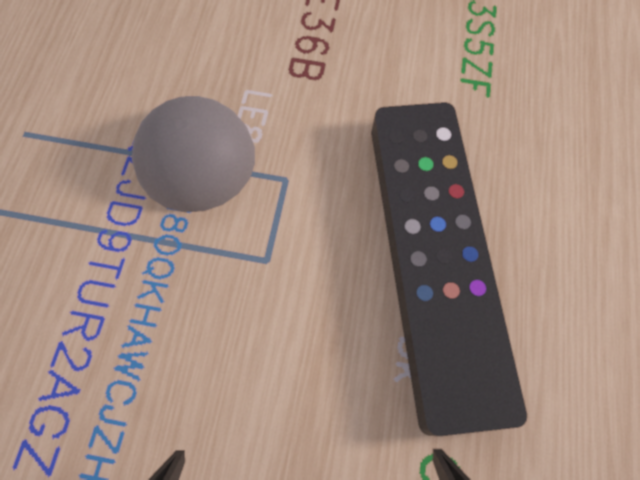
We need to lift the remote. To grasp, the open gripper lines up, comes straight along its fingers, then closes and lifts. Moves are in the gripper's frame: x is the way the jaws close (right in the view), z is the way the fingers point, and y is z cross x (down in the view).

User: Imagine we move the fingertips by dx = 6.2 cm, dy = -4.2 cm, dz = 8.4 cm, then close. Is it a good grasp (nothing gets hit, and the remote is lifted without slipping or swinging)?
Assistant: Yes

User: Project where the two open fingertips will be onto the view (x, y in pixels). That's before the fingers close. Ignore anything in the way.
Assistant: [360, 266] and [525, 266]

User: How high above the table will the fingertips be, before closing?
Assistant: 1.0 cm

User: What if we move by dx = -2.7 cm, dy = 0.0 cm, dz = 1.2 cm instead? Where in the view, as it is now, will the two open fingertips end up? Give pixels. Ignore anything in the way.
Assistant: [112, 436] and [344, 434]

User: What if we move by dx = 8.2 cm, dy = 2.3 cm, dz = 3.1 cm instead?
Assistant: [424, 462] and [624, 460]

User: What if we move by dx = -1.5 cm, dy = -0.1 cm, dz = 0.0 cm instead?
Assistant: [136, 453] and [384, 451]
